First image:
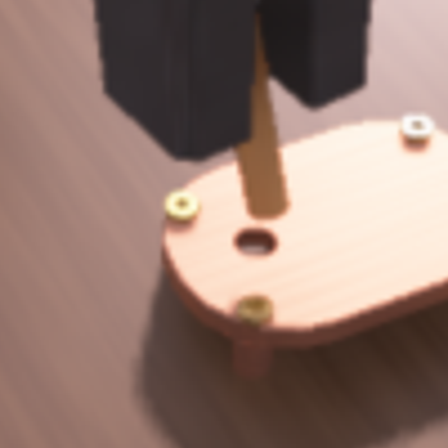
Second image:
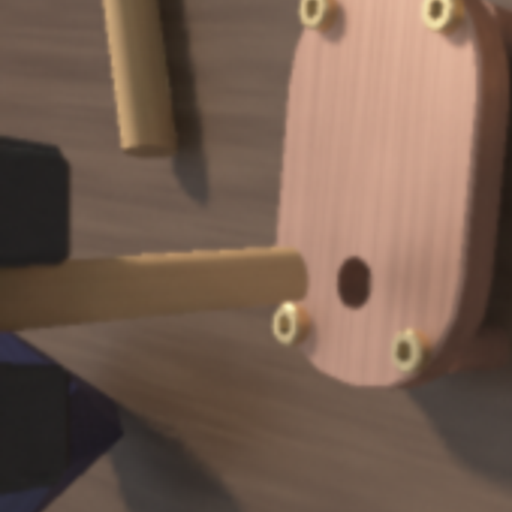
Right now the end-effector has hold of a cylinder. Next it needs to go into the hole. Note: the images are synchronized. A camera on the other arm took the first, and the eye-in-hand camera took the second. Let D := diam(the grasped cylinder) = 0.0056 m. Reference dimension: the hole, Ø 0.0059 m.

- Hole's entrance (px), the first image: (255, 242)
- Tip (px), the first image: (268, 206)
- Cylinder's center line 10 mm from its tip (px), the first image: (256, 145)
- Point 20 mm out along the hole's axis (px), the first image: (263, 122)
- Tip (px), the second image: (294, 274)
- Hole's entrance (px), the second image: (354, 283)
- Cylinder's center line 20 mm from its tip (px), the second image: (17, 296)
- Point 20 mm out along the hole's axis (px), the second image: (124, 275)
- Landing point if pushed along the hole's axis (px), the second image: (361, 276)
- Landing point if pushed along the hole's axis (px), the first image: (265, 245)
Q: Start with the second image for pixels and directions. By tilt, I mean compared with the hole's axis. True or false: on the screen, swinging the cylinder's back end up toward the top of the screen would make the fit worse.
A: False
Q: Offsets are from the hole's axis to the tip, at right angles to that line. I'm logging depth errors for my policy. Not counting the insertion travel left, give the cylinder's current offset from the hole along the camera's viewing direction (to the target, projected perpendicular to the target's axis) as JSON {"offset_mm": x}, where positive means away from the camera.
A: {"offset_mm": -1}
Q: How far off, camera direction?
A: 1 mm too close to the camera.
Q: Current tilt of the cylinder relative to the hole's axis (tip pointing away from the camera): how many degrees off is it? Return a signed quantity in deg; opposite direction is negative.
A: -7
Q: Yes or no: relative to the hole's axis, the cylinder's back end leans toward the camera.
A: No
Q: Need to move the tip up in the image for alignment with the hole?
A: No
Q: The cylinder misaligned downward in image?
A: No
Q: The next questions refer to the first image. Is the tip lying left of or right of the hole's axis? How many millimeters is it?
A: Right, 1 mm
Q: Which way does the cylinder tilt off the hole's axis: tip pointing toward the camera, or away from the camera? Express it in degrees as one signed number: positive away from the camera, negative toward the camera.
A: -1
